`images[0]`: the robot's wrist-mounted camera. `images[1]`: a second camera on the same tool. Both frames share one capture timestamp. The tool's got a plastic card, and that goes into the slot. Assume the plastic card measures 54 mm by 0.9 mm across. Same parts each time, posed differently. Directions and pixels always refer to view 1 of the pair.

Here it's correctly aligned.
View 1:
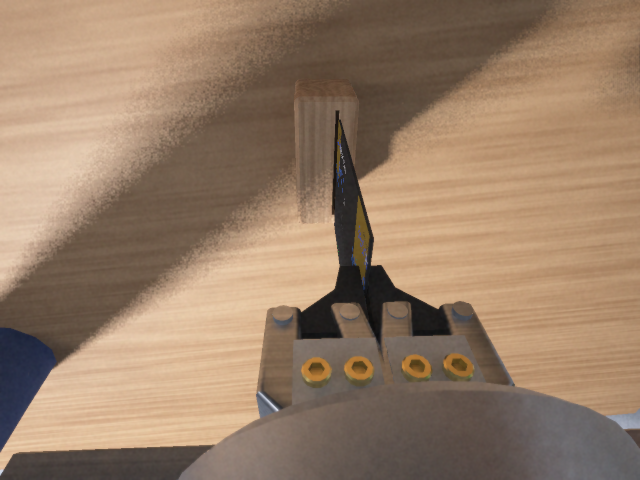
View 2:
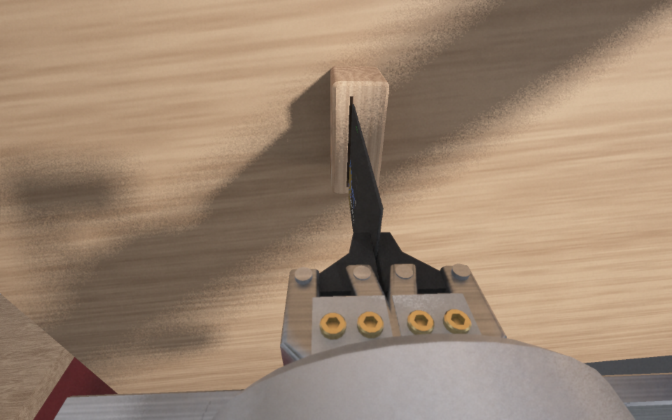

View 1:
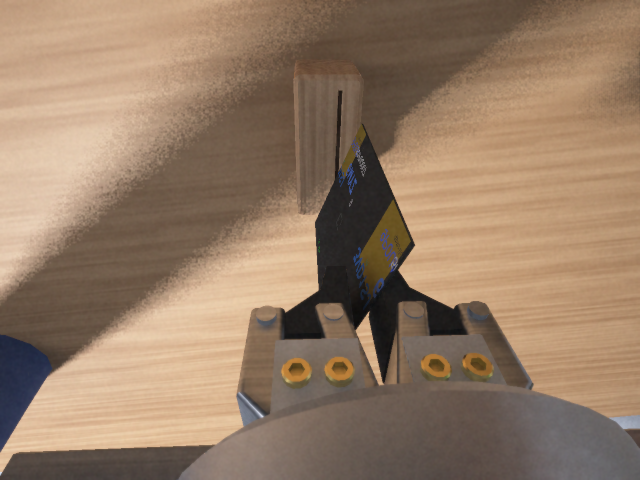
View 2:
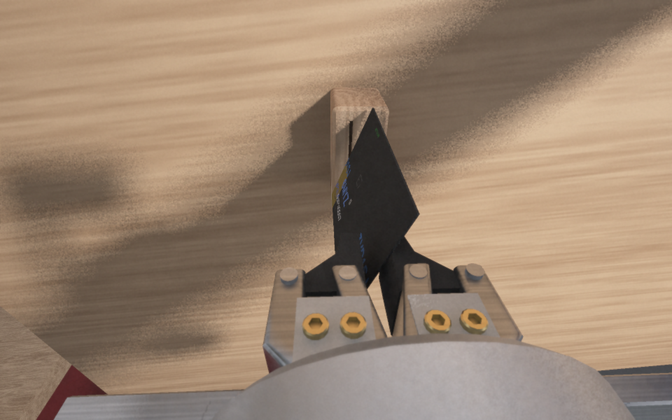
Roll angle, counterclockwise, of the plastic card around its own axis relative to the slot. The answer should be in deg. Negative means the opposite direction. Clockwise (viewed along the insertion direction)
-21
